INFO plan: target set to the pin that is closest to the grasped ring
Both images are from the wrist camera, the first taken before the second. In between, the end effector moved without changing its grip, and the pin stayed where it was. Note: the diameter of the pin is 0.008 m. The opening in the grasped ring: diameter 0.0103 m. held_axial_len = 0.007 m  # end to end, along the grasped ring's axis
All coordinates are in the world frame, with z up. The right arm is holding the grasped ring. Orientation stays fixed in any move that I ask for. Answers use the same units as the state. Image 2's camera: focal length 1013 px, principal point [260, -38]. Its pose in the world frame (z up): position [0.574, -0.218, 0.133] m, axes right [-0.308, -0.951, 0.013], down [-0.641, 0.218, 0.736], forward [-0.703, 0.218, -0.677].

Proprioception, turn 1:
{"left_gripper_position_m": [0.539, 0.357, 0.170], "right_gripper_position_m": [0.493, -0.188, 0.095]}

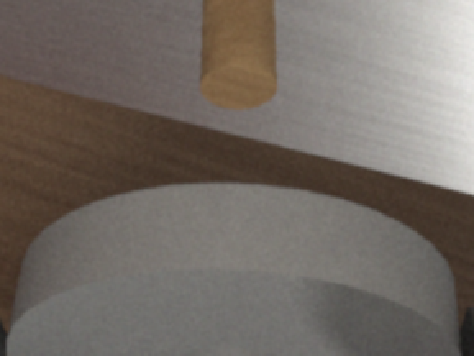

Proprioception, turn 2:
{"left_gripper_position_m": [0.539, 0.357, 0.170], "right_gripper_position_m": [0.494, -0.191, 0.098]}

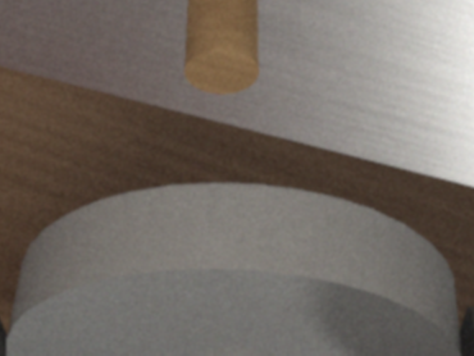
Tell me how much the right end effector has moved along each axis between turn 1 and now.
[0.001, -0.003, 0.003]

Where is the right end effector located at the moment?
[0.494, -0.191, 0.098]

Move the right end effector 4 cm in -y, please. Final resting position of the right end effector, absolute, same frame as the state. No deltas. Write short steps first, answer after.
Now at [0.494, -0.191, 0.098]
Move by [0.000, -0.040, 0.000]
x: 0.494 + 0.000 = 0.494
y: -0.191 - 0.040 = -0.231
z: 0.098 + 0.000 = 0.098
=> [0.494, -0.231, 0.098]
